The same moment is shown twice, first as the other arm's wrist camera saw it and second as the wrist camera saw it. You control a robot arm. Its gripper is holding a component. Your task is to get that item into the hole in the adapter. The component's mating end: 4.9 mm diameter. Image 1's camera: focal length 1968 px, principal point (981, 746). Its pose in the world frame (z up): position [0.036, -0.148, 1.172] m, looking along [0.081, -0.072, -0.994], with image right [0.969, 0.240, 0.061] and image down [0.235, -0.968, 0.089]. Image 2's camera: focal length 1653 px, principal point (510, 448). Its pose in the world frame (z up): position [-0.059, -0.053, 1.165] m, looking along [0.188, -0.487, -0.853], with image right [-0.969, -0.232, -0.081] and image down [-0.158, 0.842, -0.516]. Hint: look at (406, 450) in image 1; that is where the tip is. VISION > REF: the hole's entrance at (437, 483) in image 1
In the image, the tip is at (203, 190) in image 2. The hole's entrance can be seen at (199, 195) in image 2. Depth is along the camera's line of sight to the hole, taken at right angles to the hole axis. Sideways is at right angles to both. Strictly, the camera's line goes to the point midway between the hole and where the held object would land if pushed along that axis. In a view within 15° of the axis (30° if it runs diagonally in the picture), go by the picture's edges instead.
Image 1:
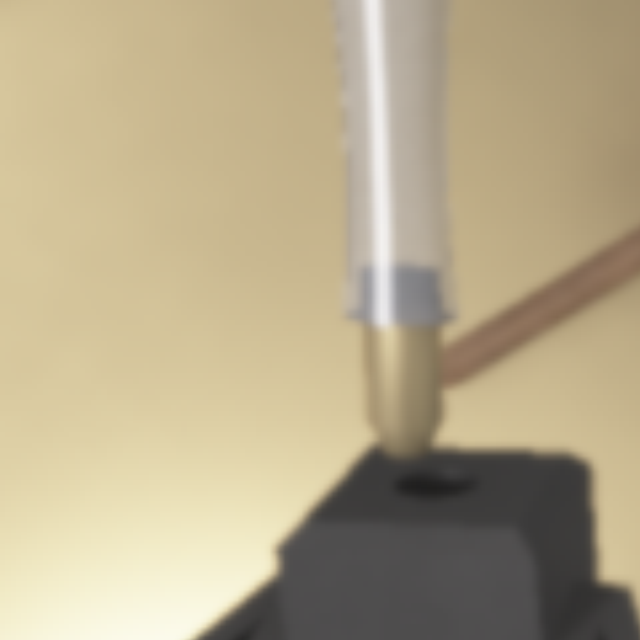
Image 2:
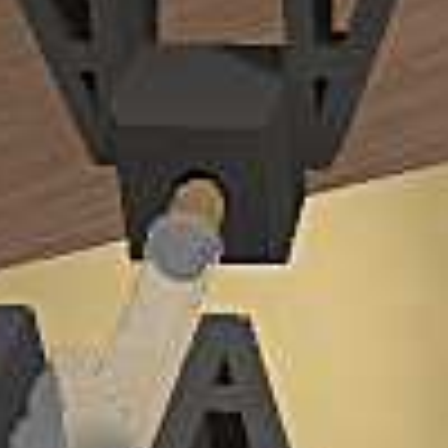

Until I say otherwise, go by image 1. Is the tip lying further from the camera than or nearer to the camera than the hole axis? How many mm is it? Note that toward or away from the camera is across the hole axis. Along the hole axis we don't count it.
Nearer, 1.6 mm
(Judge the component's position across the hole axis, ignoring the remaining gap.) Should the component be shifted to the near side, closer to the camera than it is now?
No
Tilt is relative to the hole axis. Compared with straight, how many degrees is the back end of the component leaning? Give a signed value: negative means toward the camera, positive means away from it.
+7°
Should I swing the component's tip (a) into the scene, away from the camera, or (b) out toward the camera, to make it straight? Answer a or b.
a
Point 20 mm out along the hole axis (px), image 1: (403, 180)
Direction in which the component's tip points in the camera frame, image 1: [-0.07, 0.94, 0.35]
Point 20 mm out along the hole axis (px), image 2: (161, 296)
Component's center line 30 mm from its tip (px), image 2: (134, 390)
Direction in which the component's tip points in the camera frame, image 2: [0.07, -0.69, 0.72]
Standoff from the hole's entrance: 3.0 mm
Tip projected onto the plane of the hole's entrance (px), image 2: (208, 176)
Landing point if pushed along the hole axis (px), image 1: (411, 493)
